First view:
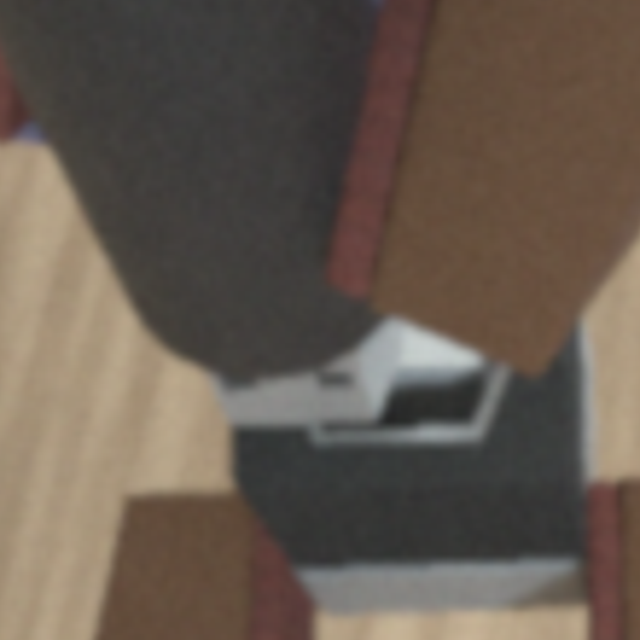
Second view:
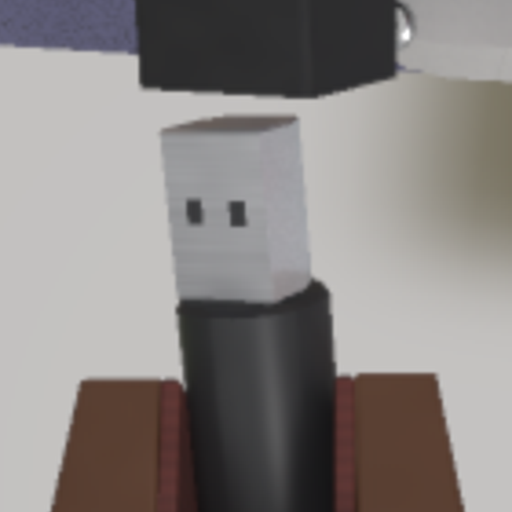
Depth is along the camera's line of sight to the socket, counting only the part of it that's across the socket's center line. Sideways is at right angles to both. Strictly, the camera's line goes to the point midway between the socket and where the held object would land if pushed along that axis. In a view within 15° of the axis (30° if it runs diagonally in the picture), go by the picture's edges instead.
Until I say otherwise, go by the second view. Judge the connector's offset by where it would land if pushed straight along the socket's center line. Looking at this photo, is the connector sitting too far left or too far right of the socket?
It's sitting too far left.
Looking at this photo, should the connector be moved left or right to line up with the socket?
It should be moved right.
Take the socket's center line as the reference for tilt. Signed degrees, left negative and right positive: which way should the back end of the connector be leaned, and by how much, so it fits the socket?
-3°
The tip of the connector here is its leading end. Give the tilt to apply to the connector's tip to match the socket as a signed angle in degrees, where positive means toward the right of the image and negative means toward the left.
+3°
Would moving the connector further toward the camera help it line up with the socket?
Yes
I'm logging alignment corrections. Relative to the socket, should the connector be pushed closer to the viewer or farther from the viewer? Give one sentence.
It should be pushed closer to the viewer.
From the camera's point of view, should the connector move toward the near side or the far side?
Toward the near side.
